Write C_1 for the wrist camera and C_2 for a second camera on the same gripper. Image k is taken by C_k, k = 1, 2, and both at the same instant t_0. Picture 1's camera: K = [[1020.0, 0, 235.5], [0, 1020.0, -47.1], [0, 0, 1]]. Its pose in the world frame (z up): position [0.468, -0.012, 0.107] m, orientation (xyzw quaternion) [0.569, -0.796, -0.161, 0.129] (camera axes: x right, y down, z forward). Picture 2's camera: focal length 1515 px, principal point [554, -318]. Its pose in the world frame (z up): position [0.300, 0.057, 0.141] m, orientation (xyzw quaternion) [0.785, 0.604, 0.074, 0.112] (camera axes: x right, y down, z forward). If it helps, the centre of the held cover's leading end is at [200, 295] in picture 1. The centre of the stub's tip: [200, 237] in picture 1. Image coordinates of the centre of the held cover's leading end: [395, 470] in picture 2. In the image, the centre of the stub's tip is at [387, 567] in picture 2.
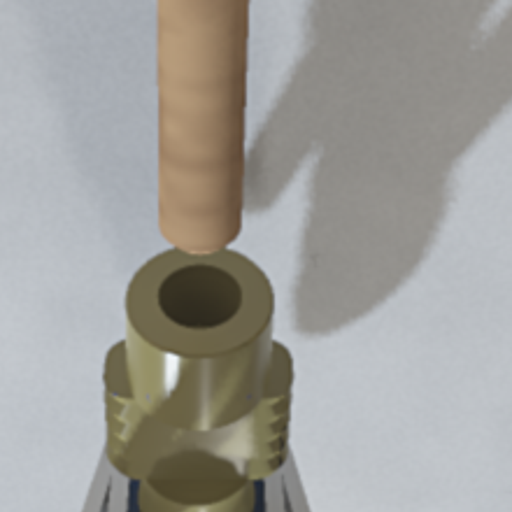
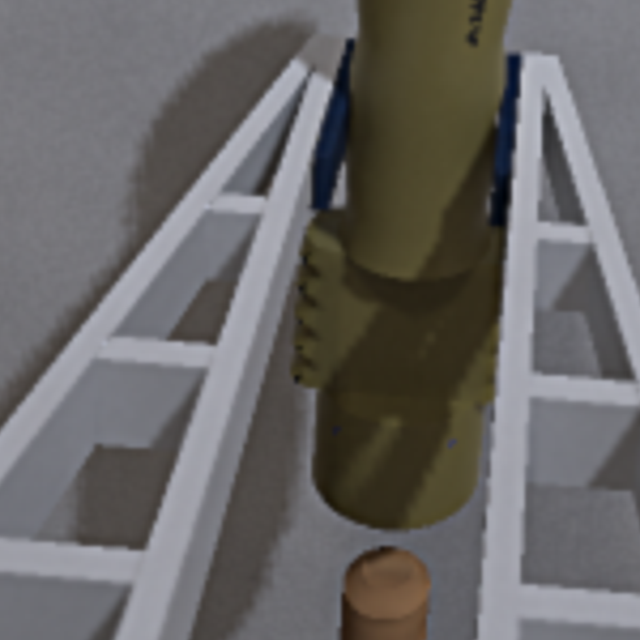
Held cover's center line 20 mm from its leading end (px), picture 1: [197, 426]
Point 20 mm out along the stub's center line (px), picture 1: [198, 390]
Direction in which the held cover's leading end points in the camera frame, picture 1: [0.03, -0.88, -0.47]
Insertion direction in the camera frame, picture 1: [0.02, -0.92, -0.40]
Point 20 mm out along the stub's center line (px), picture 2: [401, 386]
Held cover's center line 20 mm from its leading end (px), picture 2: [411, 275]
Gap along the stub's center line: 0.9 cm
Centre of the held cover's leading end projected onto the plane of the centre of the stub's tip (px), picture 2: [389, 549]
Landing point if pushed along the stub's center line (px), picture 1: [201, 224]
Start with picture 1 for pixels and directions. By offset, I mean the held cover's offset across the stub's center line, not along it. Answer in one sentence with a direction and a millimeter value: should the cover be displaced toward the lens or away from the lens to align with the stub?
It should be displaced 2 mm toward the lens.
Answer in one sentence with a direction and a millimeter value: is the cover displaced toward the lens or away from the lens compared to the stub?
It is displaced 2 mm away from the lens.
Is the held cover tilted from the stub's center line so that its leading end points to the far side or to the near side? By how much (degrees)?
4° to the near side
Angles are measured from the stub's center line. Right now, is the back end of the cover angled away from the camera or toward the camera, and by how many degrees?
Away from the camera, 4 degrees
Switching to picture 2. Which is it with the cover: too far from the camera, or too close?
Too far from the camera, 2 mm.
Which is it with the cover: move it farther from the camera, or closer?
Move it closer to the camera, 2 mm.
